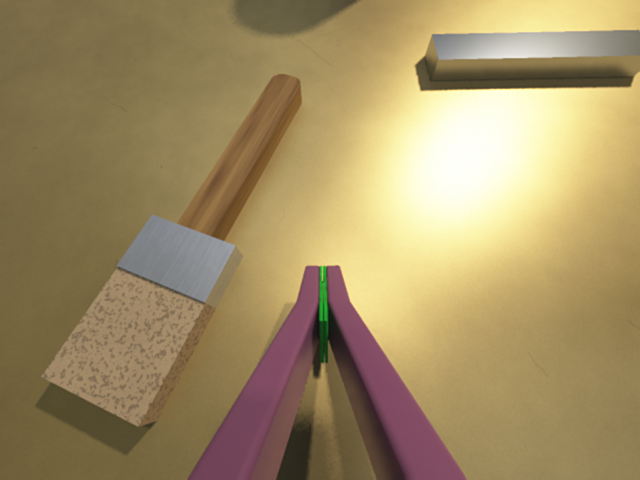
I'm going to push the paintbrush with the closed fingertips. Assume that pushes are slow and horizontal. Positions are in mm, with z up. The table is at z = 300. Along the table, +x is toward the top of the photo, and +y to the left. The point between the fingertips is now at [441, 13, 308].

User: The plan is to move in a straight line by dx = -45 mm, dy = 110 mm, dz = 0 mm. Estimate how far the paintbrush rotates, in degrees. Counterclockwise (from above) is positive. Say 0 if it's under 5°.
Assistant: -22

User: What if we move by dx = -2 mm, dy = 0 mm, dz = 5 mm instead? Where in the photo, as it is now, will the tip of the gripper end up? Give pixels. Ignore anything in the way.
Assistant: [323, 286]

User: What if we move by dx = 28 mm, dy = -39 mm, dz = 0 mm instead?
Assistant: [408, 224]
